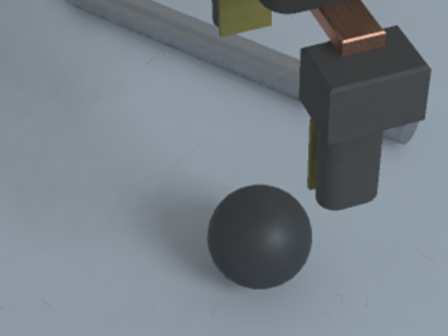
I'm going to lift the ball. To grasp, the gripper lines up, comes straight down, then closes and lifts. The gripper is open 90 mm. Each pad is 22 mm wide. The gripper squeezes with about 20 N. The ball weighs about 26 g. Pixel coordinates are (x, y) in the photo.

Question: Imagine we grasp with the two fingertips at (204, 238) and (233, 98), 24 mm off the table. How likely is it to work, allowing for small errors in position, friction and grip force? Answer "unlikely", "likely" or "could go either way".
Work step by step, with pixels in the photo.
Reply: Way in: a finger hits the ball at (228, 216).
Answer: unlikely
